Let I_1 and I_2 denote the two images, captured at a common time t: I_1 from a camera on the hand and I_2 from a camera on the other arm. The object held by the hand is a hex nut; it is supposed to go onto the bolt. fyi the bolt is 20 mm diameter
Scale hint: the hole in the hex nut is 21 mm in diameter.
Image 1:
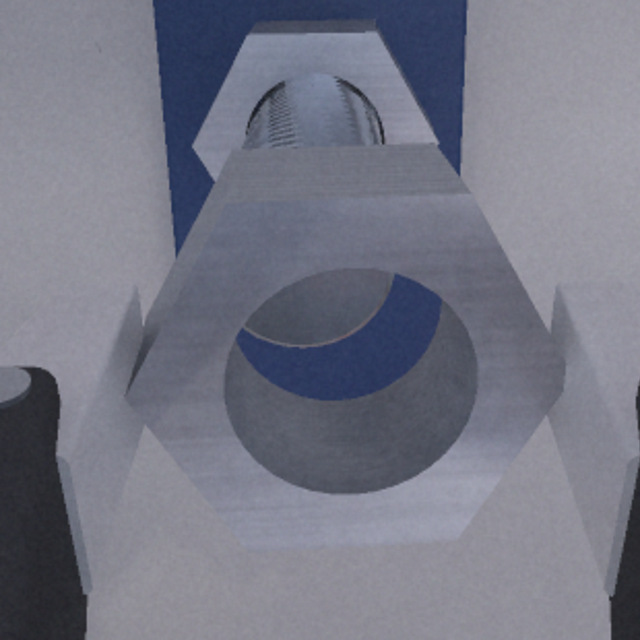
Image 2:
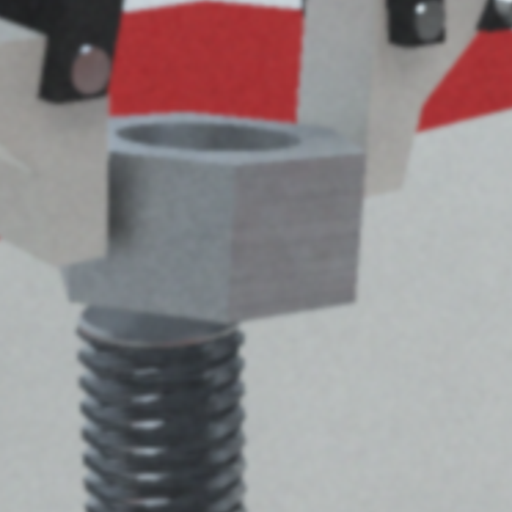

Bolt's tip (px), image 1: (300,263)
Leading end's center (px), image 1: (336,306)
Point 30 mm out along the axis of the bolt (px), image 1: (282,409)
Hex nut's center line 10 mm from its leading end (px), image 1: (344,350)
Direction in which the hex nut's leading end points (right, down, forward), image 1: [-0.07, -0.41, 0.91]
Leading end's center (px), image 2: (201,283)
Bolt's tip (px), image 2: (159,311)
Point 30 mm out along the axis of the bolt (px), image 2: (151,51)
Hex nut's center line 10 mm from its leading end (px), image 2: (205,197)
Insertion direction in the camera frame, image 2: [0.03, 0.94, 0.34]
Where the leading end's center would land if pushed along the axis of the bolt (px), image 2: (201,311)
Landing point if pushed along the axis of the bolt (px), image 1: (336,293)
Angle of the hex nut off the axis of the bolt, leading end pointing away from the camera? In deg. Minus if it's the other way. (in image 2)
-3
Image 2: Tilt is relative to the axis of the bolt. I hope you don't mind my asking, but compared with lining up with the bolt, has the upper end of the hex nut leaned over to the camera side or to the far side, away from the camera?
Far side
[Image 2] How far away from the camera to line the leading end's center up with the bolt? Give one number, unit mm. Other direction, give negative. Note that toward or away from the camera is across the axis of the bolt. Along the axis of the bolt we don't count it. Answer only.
0.5
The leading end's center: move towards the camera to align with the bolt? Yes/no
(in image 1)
Yes
